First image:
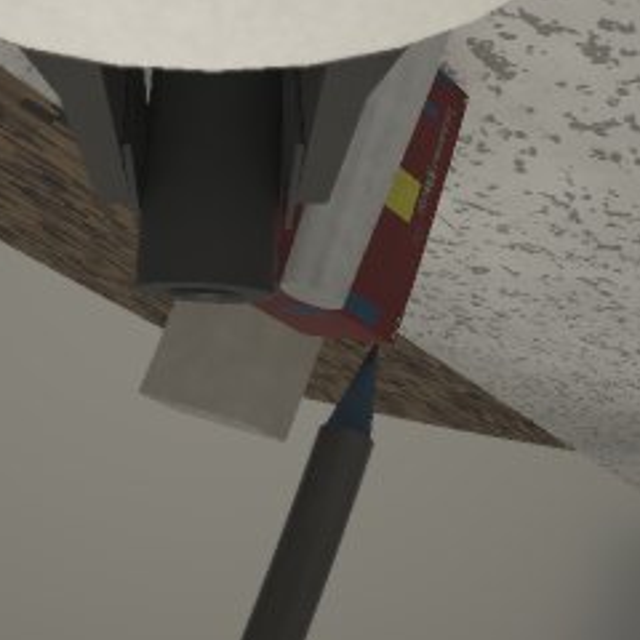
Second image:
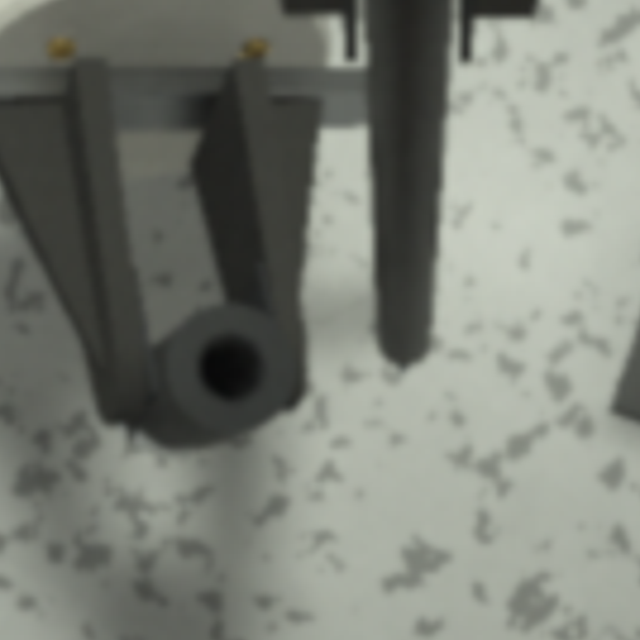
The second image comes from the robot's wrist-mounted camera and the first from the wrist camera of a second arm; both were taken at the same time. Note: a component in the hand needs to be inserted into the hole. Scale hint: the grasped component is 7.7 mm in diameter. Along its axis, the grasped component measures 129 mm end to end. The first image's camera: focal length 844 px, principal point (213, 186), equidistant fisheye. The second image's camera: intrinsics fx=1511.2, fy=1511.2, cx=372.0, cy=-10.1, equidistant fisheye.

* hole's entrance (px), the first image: (204, 293)
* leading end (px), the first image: (376, 344)
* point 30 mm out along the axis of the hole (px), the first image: (191, 517)
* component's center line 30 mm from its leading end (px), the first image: (306, 551)
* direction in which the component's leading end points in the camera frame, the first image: [0.35, -0.83, 0.43]
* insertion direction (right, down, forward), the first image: [0.06, -0.96, 0.26]
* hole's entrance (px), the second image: (231, 368)
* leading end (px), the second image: (403, 369)
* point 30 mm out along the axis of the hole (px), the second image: (286, 337)
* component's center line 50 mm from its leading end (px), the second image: (405, 242)
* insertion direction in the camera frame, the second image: [-0.32, 0.36, 0.88]
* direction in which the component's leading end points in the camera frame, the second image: [0.01, 0.52, 0.85]
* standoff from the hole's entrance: 6 mm
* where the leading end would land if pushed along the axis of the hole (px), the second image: (391, 374)
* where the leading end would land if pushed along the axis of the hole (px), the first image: (377, 305)

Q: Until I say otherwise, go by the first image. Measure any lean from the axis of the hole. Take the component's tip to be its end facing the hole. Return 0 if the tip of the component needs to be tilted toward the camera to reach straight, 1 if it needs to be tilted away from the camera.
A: 0

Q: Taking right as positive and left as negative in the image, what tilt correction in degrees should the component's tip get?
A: -16°

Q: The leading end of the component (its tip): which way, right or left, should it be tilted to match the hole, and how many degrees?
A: Left, 16°

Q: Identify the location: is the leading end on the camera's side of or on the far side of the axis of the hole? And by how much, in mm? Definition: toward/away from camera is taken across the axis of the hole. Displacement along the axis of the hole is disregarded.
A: far side, 5 mm

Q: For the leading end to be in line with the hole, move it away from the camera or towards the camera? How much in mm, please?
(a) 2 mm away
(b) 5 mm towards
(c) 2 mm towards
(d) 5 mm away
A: b

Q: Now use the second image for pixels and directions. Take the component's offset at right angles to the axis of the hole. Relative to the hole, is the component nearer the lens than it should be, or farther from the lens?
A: Farther

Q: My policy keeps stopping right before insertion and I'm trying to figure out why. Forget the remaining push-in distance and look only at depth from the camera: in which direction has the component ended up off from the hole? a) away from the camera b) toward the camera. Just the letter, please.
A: a
